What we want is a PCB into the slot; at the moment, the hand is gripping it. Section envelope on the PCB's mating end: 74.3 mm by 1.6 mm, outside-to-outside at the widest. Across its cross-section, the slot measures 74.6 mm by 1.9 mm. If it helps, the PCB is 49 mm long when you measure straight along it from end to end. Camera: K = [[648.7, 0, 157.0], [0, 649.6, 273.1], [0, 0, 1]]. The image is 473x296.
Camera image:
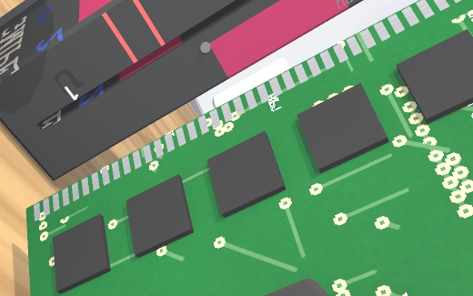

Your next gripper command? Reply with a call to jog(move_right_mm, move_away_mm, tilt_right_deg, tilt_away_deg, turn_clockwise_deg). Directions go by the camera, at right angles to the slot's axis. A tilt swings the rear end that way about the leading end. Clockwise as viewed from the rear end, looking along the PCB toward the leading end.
jog(0.0, -0.1, 0, -15, 0)
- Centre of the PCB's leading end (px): [219, 109]
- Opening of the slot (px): [195, 30]

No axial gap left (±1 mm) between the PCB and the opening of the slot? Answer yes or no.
No
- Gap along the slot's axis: 31.0 mm
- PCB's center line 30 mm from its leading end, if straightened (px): [254, 229]
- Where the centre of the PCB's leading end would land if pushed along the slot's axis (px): [196, 30]
